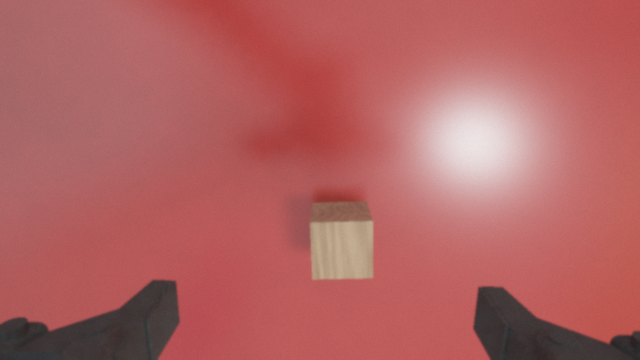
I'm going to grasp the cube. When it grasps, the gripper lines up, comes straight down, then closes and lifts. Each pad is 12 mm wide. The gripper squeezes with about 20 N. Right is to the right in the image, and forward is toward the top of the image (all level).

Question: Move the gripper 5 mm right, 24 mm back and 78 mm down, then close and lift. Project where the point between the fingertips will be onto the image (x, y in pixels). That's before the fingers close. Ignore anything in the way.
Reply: (338, 254)

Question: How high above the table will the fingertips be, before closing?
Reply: 17 mm

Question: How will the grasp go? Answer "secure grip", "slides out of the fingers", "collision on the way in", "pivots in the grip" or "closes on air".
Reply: secure grip

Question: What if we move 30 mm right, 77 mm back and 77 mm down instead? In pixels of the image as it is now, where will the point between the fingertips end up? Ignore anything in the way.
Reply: (389, 357)

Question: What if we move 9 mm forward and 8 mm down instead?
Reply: (326, 253)
